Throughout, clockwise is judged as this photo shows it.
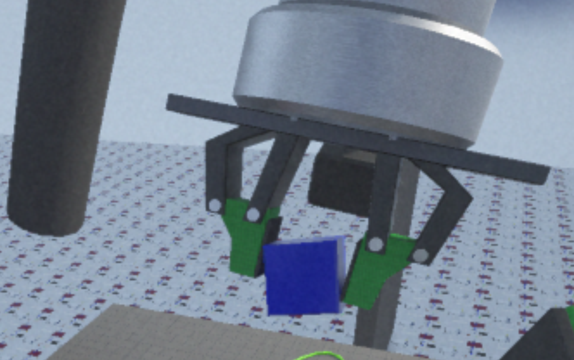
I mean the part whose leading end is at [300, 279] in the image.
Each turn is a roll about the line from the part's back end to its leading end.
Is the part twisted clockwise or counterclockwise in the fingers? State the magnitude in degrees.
counterclockwise, 18°
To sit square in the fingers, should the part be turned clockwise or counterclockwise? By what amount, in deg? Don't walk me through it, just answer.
clockwise, 18°
